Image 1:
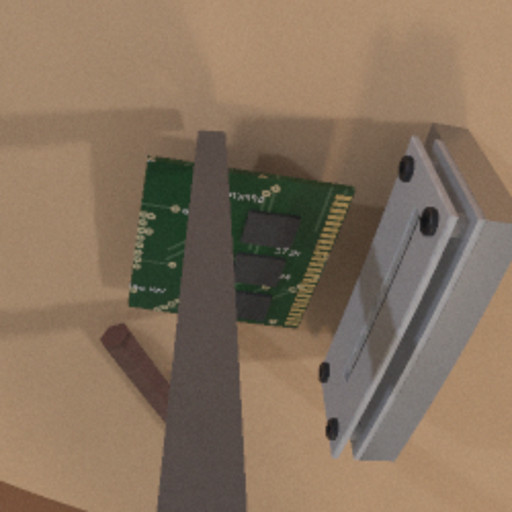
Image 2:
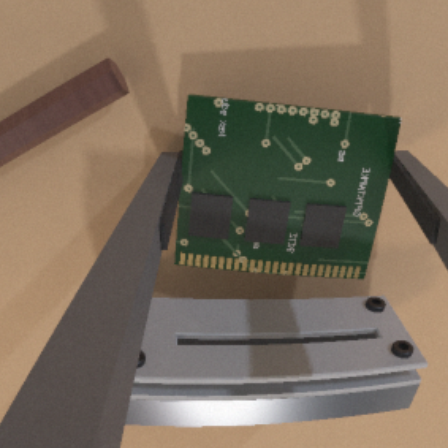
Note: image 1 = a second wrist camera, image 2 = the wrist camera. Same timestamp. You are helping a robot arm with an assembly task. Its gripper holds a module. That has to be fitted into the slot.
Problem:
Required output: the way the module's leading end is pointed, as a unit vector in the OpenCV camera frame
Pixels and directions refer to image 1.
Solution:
[0.99, 0.16, 0.07]

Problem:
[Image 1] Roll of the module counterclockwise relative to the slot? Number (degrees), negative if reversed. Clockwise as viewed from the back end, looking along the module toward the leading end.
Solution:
-8

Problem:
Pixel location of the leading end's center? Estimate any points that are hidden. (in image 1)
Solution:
[324, 265]

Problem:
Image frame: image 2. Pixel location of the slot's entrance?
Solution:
[282, 338]

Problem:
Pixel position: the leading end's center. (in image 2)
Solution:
[271, 272]

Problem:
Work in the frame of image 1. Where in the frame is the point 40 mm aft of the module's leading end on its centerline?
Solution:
[159, 242]

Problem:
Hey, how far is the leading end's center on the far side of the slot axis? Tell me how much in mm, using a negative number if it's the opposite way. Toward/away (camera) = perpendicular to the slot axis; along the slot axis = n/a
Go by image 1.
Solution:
12.2

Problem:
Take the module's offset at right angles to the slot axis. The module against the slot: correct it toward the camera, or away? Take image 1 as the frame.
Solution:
toward the camera

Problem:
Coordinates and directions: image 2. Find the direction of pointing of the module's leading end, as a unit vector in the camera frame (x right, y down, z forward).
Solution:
[-0.11, 0.96, 0.27]

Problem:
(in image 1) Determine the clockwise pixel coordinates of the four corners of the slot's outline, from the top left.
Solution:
[414, 206], [419, 217], [344, 384], [342, 373]

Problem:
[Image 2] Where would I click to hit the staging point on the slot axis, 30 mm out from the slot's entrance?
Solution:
[304, 237]

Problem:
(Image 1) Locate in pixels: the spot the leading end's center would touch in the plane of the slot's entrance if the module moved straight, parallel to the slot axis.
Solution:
[365, 270]

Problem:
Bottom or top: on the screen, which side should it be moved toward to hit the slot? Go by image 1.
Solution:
bottom

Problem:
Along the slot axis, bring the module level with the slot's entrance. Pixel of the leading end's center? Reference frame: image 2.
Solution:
[265, 303]

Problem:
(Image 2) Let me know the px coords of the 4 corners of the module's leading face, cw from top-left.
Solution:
[177, 261], [360, 276], [362, 279], [176, 265]

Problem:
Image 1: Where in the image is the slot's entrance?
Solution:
[377, 304]

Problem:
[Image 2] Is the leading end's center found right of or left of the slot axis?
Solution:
left

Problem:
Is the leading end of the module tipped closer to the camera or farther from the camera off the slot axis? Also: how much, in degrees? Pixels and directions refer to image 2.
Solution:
0°

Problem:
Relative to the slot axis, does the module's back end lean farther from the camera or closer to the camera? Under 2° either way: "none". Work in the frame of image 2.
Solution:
none
